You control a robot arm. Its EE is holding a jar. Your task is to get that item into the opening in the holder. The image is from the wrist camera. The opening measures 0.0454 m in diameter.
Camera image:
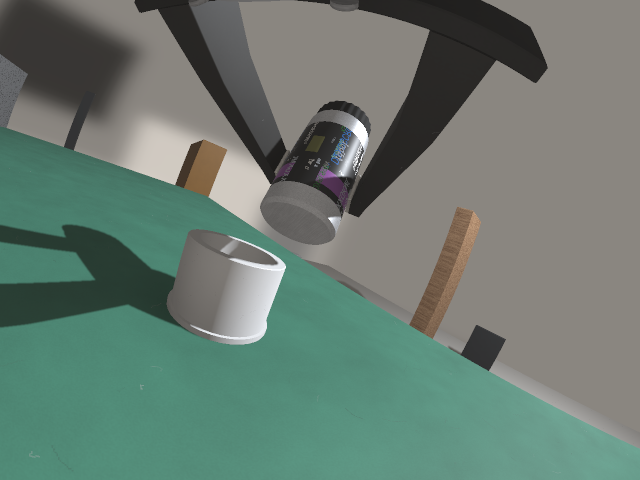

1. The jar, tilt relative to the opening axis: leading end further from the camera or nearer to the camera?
Nearer
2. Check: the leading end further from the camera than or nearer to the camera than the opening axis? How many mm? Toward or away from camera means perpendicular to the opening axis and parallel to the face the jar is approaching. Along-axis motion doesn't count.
Unclear from this view: somewhere between 10.0 mm nearer and 1.0 mm further. A closer look or another angle would help.
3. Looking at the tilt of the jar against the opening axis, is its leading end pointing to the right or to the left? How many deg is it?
5.2° left
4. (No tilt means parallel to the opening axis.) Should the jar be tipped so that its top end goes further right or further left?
left
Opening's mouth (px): (237, 247)
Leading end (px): (295, 225)
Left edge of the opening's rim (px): (201, 233)
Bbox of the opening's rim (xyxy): [199, 232, 275, 264]
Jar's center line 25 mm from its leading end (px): (312, 189)
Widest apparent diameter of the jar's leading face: 74 px
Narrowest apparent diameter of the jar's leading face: 33 px
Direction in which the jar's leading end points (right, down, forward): [-0.33, 0.84, -0.43]
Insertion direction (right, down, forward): [-0.37, 0.93, 0.06]
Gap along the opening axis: 23.3 mm
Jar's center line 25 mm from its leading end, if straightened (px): (313, 180)
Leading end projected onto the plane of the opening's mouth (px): (279, 266)
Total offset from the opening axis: 26.1 mm
